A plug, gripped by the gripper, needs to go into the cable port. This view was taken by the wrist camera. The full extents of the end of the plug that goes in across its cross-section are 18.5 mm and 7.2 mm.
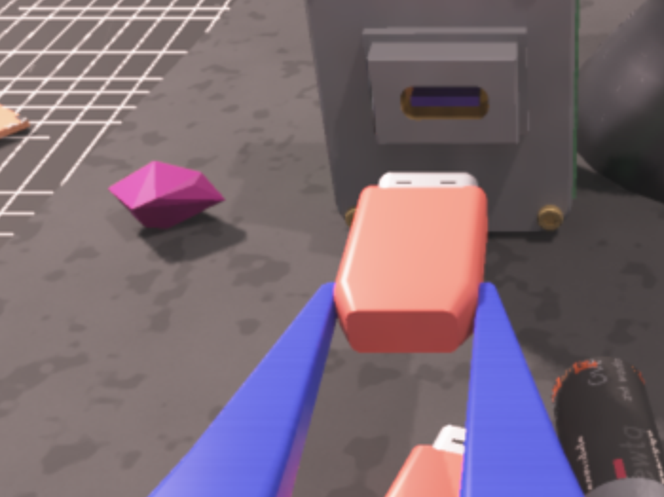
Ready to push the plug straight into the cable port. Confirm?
Yes. It's lined up and straight, so slide it straight in.

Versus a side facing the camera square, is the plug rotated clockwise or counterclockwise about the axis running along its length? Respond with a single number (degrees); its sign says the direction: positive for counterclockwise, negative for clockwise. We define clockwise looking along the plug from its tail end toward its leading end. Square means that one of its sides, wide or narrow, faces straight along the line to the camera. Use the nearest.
13
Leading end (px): [429, 189]
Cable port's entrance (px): [444, 103]
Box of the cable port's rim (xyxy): [398, 86, 489, 120]
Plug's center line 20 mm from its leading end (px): [418, 249]
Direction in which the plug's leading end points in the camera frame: [0.01, -0.62, 0.78]
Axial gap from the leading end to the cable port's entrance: 36.4 mm
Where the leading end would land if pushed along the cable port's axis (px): [444, 103]
